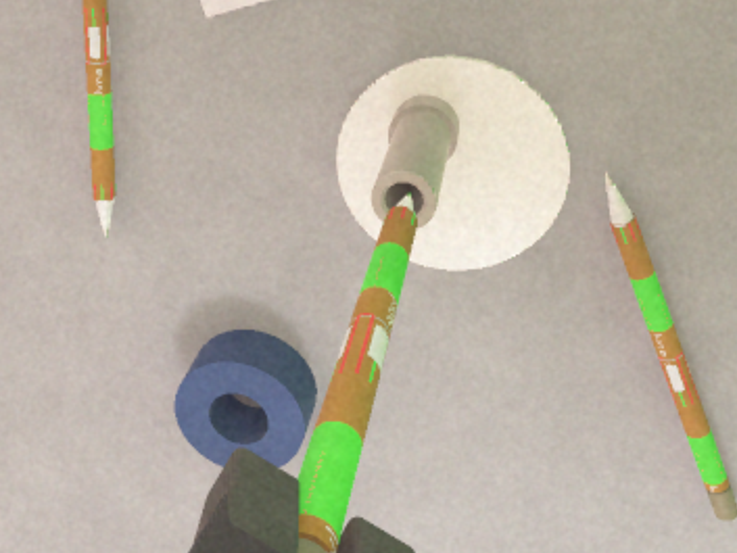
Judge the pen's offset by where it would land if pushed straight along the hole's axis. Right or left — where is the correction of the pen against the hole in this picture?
Left
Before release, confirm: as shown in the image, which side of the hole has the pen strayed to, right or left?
Right
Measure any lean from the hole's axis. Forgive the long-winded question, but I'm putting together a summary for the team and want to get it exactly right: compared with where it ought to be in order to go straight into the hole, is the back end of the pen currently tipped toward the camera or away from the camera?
Toward
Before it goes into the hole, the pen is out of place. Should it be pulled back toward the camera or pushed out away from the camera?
Pushed out
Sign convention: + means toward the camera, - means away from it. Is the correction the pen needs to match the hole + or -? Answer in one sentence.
The correction is -.
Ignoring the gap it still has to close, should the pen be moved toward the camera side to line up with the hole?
No
